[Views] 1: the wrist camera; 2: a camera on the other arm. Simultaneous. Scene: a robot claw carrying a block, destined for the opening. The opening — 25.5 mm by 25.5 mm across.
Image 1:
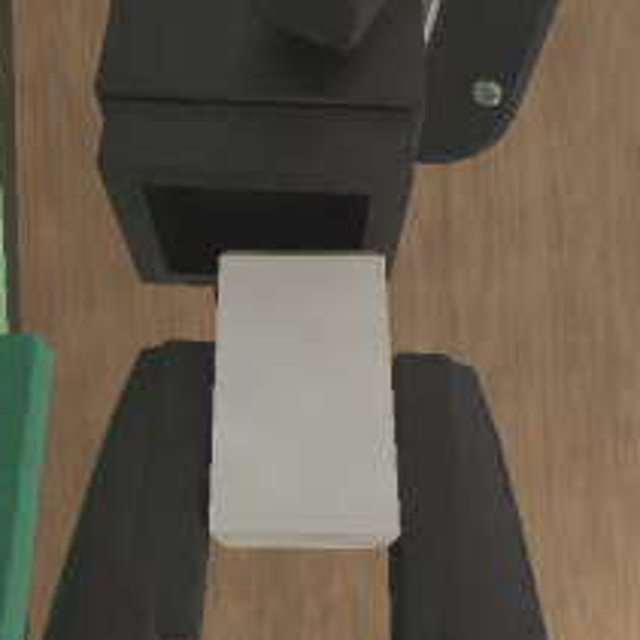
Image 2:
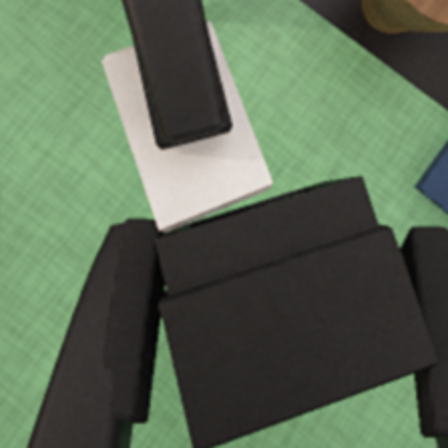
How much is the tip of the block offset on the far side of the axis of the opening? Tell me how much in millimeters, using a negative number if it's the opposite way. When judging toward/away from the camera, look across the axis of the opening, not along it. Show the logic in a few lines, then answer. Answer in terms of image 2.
Image 2: tip at (217, 207), opening at (253, 205)
Image 1: tip at (301, 274), opening at (258, 237)
Let g be the gap along the axis, d the offset away from image 2's camera, and s the offset to the right in image 2
s ≈ -6.4 mm
In image 2 it looks 1.5 mm out along the axis: 1.0 g + 0.03 d = 1.5
In image 1 it looks 5.8 mm across the axis (right is positive): -1.0 d - 0.02 s = 5.8
Solving: g = 1.7 mm, d = -5.7 mm
Answer: -5.7
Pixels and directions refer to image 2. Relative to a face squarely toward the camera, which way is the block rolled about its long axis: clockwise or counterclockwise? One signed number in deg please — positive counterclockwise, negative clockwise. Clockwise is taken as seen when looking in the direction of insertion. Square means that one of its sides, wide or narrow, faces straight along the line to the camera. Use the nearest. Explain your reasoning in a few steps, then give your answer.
Across its tip, its midline runs from (169, 227) to (263, 188)
Square to the camera, that would run from (169, 227) to (263, 188)
So it's rolled about 0°
Answer: 0
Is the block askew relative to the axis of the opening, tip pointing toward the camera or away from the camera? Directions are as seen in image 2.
away
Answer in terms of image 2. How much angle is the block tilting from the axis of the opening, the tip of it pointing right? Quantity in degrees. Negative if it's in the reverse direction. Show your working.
Tip at (217, 207)
10 mm back along its center line: (197, 153)
If it were straight, that would be at (202, 151)
The difference has a component of 4.8 px left
At about 5.63 px/mm, that's 4.8 / 5.63 = 0.9 mm
Its back end leans asin(0.9 / 10) = 5° that way, so its tip points right
Answer: 5
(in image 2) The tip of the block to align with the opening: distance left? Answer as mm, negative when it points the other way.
-6.4
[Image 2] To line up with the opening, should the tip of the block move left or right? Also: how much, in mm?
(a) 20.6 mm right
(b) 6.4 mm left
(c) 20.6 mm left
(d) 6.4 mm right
d
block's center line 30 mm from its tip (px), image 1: (303, 540)
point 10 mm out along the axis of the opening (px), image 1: (252, 317)
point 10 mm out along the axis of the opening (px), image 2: (238, 152)
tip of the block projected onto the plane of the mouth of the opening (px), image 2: (219, 217)
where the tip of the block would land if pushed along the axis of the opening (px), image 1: (301, 261)
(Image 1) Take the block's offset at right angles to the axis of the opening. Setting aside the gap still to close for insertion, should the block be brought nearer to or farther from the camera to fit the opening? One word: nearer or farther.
nearer
